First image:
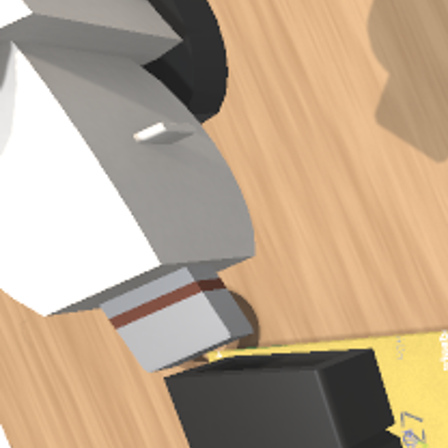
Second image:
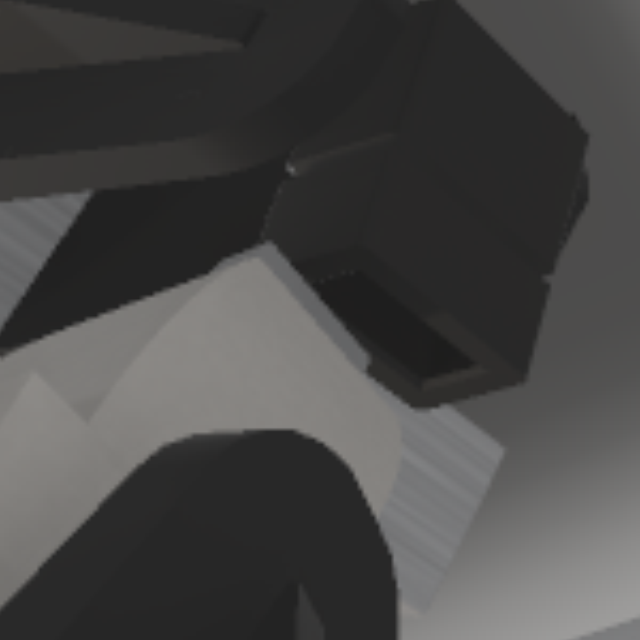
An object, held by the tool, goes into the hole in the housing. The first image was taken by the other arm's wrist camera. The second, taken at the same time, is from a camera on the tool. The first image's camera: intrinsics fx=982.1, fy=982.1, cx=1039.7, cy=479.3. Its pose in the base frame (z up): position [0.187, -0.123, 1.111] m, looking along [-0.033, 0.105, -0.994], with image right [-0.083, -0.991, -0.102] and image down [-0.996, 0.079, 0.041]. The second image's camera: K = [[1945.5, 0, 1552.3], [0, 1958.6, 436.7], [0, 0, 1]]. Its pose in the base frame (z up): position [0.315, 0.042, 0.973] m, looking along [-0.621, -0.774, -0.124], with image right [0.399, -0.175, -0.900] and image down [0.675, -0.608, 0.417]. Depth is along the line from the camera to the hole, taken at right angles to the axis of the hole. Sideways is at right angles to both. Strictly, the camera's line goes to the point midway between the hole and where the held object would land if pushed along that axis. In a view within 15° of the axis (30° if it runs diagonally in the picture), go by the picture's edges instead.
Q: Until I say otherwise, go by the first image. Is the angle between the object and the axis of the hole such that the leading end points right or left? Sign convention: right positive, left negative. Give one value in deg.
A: 13

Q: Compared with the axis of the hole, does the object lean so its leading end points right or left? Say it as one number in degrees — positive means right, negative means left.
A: 13

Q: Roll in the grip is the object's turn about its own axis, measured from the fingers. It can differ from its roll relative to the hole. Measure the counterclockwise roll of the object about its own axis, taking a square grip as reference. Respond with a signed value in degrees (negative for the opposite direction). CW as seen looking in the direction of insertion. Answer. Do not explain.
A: 17

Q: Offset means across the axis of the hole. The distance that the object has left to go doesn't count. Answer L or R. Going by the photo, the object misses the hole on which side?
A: L

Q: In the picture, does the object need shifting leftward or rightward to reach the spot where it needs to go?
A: It needs shifting rightward.

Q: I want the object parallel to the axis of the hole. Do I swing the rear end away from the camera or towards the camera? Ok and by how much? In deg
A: towards, 15 degrees

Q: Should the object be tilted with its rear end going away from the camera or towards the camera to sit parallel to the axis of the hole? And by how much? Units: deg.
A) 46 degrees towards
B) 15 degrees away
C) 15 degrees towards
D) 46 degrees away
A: C
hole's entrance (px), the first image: (272, 362)
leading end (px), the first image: (201, 352)
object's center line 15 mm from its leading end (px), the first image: (101, 203)
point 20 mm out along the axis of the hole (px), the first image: (200, 149)
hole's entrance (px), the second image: (391, 332)
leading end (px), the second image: (301, 308)
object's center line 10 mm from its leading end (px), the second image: (221, 399)
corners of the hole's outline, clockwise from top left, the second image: (299, 292), (358, 275), (477, 370), (421, 385)
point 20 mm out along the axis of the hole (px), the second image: (306, 599)
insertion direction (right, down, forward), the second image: [-0.10, -0.81, 0.58]
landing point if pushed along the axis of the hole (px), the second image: (308, 288)
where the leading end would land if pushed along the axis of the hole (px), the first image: (207, 369)

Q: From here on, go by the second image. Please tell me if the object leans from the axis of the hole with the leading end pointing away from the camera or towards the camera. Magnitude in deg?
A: away, 15 degrees

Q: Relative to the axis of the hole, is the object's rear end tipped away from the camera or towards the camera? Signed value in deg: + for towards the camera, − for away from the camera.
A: 15
